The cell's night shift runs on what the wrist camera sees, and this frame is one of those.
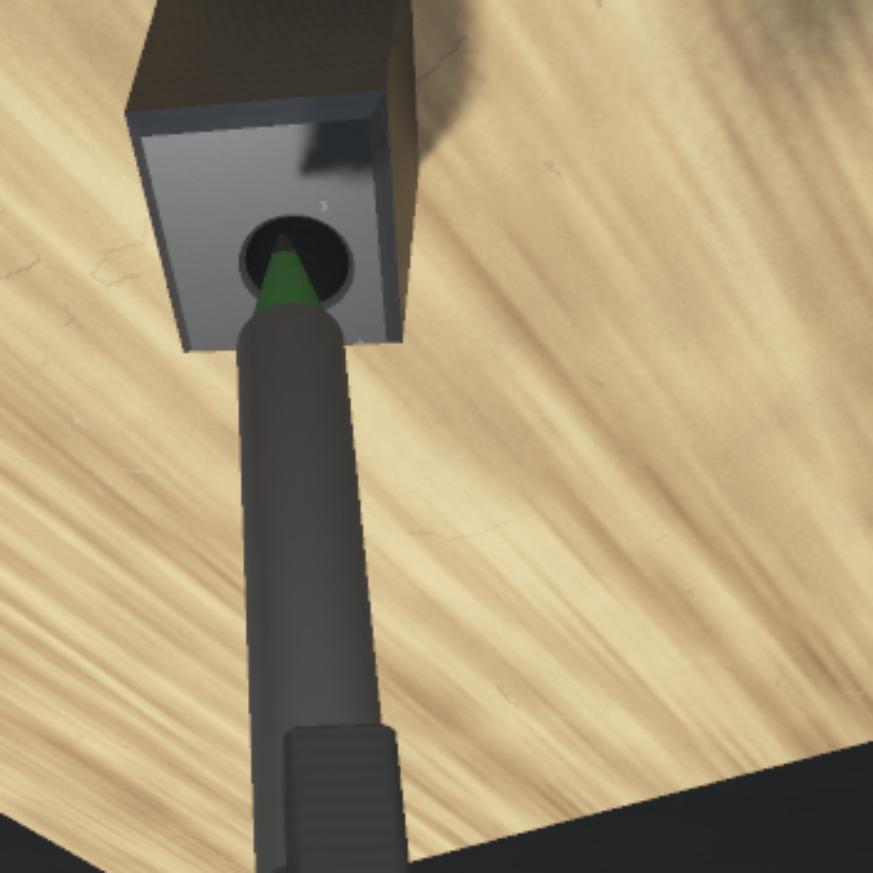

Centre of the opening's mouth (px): (296, 267)
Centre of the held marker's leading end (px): (283, 238)
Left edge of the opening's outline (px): (245, 257)
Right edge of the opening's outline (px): (347, 276)
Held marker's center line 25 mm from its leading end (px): (293, 389)
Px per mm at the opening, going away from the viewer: 6.8
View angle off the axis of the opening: 37.6°
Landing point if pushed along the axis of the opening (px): (291, 191)
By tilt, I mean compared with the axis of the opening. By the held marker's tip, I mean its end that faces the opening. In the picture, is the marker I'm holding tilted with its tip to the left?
Yes
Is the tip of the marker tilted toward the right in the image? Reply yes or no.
no
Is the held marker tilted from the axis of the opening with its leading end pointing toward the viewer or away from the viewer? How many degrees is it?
1.1° away
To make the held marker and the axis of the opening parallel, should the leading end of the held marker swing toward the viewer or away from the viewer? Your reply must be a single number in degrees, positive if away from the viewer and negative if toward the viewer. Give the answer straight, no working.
-1.1
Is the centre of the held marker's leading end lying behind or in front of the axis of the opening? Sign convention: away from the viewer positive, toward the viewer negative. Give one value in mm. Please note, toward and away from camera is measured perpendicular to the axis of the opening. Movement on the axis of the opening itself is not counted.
-10.2
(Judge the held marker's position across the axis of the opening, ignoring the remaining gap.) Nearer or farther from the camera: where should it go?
farther
